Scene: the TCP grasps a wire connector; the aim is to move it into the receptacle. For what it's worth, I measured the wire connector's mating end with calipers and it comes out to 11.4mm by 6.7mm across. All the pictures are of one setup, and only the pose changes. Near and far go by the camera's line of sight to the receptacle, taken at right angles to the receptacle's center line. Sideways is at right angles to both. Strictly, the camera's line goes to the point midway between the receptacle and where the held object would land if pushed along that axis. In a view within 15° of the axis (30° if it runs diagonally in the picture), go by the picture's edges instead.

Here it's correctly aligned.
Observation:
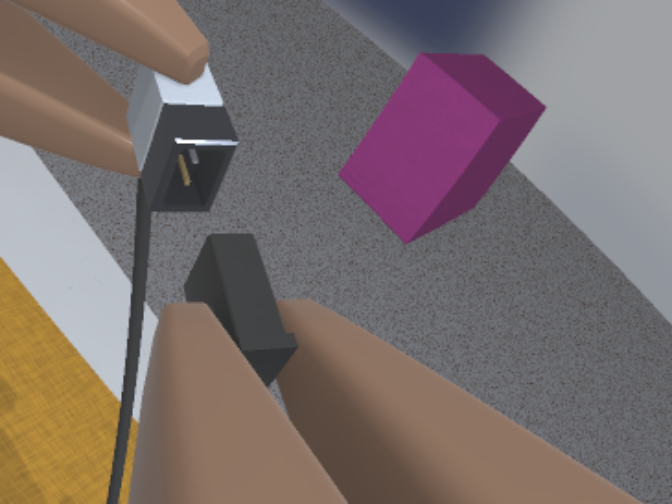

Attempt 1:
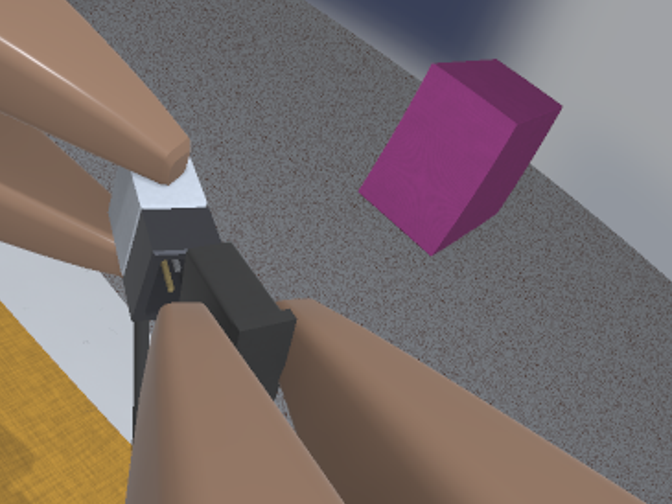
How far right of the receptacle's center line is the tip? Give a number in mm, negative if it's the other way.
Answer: 3.9
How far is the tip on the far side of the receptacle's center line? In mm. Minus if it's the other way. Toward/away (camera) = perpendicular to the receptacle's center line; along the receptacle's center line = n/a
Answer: -2.0
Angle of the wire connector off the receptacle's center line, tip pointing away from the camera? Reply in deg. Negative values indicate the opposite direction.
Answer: 10
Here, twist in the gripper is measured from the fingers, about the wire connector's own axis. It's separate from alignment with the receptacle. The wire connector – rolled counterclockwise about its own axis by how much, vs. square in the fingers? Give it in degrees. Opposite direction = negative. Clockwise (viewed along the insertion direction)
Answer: 8
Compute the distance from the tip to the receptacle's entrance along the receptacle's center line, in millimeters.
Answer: 1.6

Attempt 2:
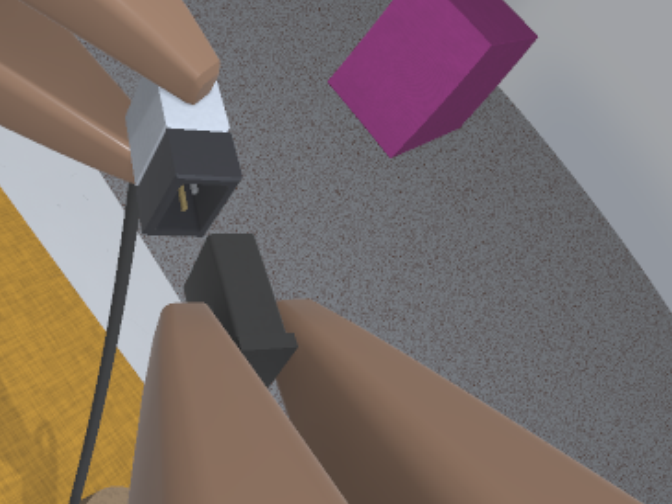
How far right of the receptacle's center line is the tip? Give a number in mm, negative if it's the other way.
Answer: 2.3
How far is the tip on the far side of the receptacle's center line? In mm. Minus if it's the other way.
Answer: -0.7
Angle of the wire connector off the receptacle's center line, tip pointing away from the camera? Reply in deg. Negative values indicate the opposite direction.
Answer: 8
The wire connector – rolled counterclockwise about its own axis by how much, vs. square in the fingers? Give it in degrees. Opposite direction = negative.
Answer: 0
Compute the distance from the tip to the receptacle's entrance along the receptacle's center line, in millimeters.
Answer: 9.3

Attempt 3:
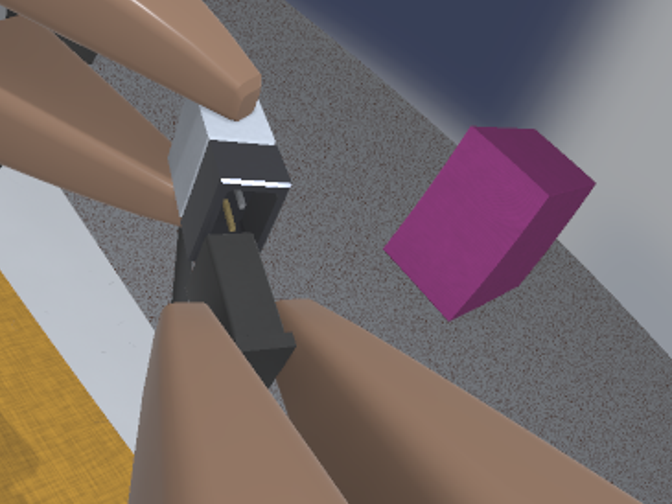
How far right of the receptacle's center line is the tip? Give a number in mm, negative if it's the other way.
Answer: -3.8
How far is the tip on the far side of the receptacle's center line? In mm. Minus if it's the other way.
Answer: 3.8
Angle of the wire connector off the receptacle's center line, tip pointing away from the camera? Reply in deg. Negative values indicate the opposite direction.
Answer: -6
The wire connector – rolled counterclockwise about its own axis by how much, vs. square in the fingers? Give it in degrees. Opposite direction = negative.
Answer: 3
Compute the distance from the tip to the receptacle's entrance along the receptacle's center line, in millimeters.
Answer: 1.4

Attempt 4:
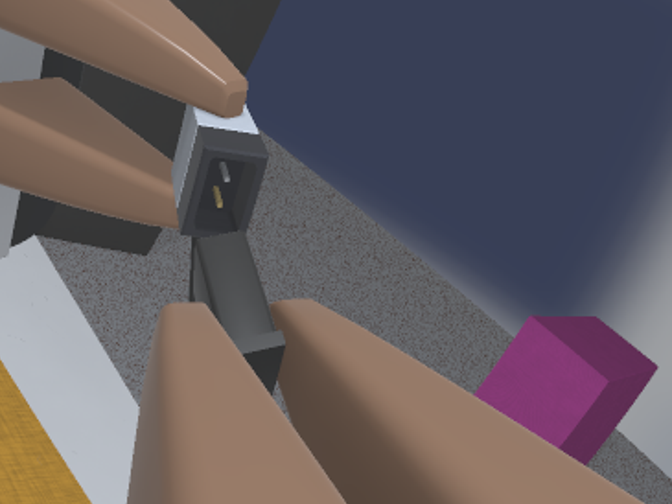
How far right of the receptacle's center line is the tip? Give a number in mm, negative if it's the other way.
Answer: -3.0
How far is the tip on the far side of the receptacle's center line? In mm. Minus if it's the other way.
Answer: 2.5
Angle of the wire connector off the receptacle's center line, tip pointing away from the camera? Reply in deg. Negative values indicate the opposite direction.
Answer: -22
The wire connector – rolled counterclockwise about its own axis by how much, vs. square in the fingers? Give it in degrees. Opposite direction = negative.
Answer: 17
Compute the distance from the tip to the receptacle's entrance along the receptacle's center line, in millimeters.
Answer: 12.5

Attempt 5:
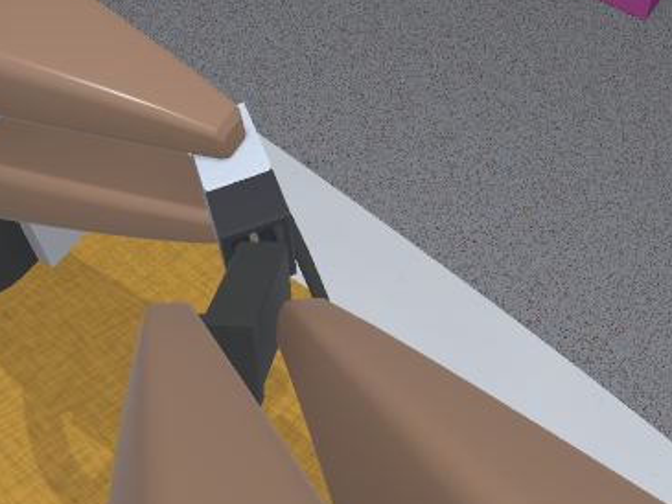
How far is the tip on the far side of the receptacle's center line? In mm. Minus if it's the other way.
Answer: -0.1
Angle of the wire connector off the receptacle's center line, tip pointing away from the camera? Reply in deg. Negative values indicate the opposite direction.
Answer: 25
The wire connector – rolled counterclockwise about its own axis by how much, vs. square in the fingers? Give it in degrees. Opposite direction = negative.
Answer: 26
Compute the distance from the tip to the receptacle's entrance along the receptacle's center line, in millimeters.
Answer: 3.3
